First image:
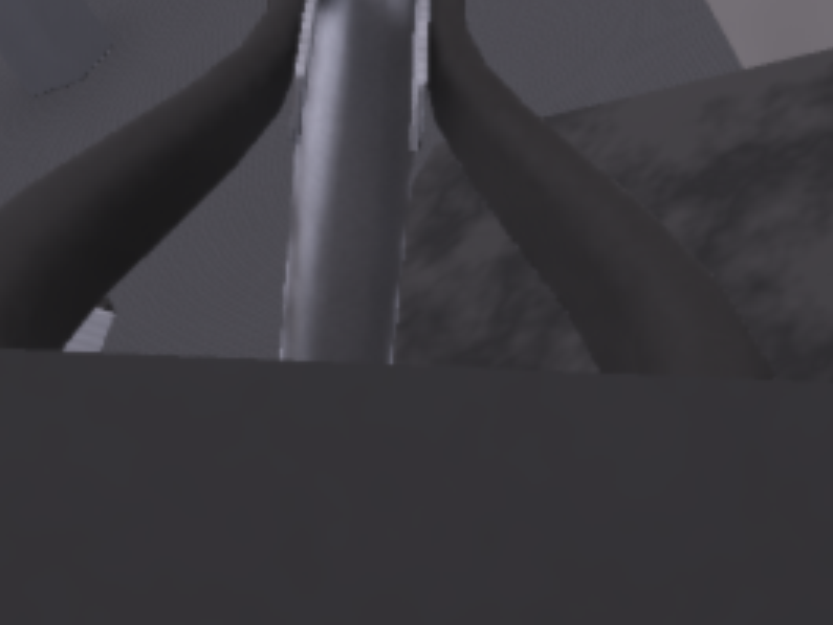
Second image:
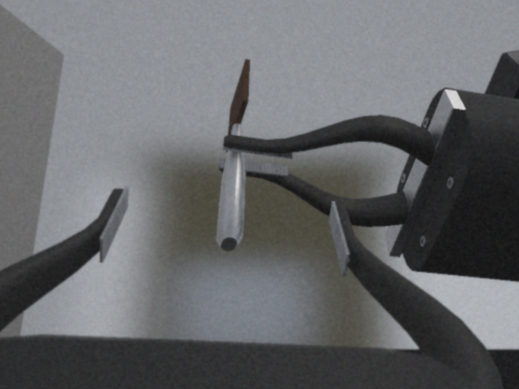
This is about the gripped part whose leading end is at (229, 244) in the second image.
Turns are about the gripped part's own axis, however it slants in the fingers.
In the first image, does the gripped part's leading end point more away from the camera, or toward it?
Away
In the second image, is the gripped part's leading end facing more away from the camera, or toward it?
Toward
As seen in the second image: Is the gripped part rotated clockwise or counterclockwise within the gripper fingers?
Clockwise
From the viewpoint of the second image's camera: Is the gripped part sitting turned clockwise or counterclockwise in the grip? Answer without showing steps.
Clockwise
